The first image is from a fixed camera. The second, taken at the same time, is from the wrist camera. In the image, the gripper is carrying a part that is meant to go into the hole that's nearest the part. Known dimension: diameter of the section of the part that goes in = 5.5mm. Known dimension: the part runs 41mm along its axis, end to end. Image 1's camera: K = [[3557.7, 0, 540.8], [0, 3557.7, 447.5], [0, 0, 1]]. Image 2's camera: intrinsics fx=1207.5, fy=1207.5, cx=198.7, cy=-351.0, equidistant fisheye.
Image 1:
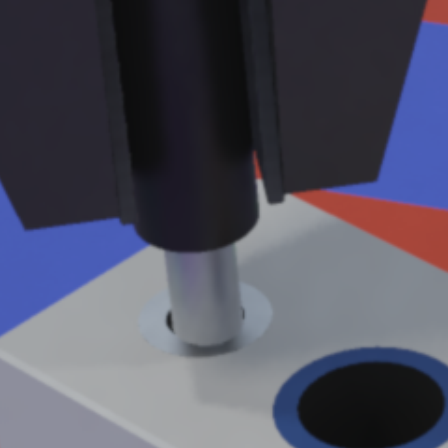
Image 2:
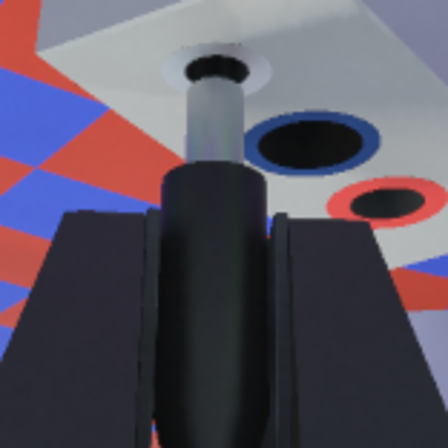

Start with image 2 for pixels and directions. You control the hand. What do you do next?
Move the part 2.3 mm toward the viewer. Then slide it straight in.
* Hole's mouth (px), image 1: (205, 317)
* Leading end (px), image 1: (209, 332)
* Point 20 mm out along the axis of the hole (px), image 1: (181, 102)
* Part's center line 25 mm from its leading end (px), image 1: (178, 60)
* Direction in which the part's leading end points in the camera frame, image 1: [0.03, 0.79, 0.62]
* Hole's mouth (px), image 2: (216, 71)
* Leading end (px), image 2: (215, 85)
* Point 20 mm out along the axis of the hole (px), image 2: (214, 260)
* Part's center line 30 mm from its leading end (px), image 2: (211, 374)
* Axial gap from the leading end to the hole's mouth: 0.1 mm
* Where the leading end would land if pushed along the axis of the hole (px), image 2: (215, 84)
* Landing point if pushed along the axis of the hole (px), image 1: (209, 334)
